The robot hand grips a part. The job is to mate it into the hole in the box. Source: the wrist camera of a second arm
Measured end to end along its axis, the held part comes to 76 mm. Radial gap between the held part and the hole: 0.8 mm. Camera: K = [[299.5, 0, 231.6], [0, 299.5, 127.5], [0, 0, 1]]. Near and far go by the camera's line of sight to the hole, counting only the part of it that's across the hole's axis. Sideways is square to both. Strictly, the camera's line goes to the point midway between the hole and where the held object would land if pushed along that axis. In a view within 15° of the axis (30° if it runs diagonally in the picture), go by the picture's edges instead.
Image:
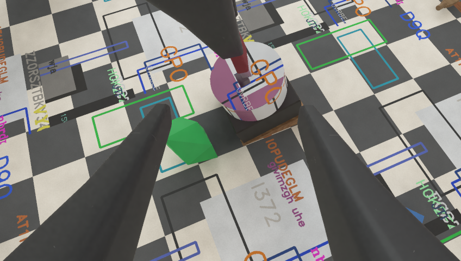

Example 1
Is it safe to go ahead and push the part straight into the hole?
Not yet. Twist the part 19.0 degrees counterclockwise, as seen from its back end. Move the part 5.2 mm left. Then guide it straight in.

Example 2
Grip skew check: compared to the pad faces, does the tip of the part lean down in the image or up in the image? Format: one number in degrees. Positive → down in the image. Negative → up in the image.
4.0
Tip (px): [246, 70]
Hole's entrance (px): [242, 78]
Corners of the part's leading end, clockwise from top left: [241, 65], [250, 63], [251, 76], [242, 78]
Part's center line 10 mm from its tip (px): [243, 64]
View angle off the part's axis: 29.2 degrees
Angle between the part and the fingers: 4.1 degrees
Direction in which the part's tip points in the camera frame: [0.25, 0.27, 0.93]
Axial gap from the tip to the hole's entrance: 6.9 mm
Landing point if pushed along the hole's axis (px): [248, 74]
